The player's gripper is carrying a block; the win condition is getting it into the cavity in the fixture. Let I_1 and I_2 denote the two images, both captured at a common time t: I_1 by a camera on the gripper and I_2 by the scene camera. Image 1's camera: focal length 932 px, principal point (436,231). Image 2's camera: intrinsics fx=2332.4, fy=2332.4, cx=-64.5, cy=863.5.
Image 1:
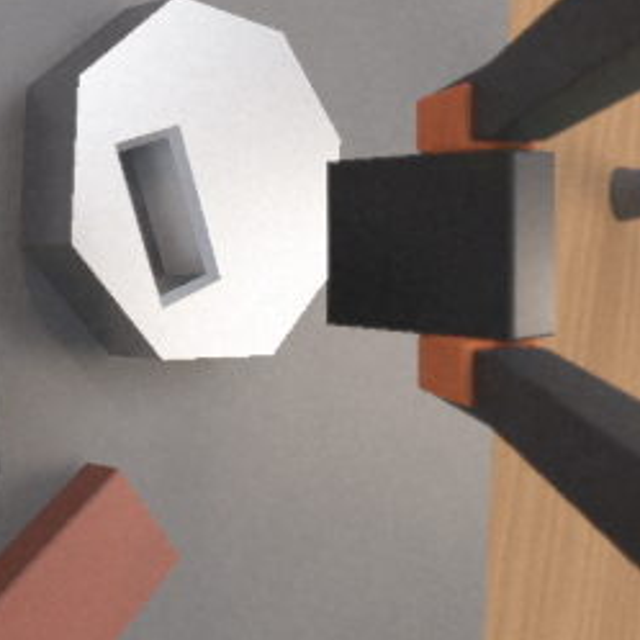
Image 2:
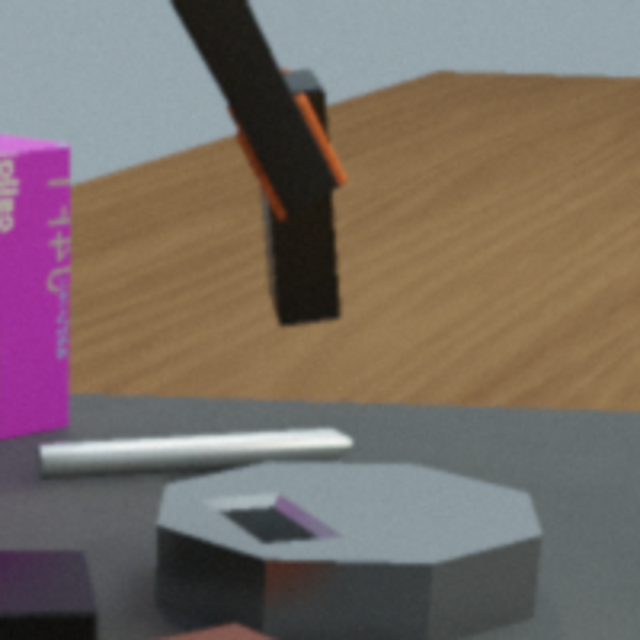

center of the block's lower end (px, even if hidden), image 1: (347,242)
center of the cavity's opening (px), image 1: (170,215)
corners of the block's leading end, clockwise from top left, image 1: (326,165), (367,167), (367,316), (326,320)
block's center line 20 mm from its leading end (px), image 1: (432,243)
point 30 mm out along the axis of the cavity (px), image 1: (283,208)
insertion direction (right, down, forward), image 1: [-0.83, 0.03, 0.56]
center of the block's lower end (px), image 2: (304,307)
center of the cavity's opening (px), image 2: (271,517)
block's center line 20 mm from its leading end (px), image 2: (295,197)
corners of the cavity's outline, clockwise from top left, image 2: (214,501), (273,496), (331,535), (268,540)
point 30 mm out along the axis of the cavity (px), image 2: (278,362)
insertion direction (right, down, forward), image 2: [0.01, 0.91, 0.40]
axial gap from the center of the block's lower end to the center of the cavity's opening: 41.5 mm
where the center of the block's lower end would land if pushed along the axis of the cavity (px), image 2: (293,526)
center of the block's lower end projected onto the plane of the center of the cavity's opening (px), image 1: (186,247)

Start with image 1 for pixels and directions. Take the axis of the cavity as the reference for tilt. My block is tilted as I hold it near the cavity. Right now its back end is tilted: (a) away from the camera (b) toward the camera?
b

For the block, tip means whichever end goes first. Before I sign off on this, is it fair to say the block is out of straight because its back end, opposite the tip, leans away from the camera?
No

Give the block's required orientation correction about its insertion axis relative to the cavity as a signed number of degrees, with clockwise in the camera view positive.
-18°

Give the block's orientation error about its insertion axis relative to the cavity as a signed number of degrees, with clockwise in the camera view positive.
18°

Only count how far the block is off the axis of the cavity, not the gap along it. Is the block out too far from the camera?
Yes

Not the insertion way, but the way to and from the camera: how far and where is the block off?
3.6 mm too far from the camera

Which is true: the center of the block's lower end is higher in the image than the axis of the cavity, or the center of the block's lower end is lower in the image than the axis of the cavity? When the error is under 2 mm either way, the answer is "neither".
lower

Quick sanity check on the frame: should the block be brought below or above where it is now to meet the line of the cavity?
Above

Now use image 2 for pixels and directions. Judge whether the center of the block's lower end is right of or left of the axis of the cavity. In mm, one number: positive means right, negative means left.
4.3

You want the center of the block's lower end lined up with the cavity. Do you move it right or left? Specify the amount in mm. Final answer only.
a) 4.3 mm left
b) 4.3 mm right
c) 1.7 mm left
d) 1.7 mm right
a

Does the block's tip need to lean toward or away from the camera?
It needs to lean toward the camera.
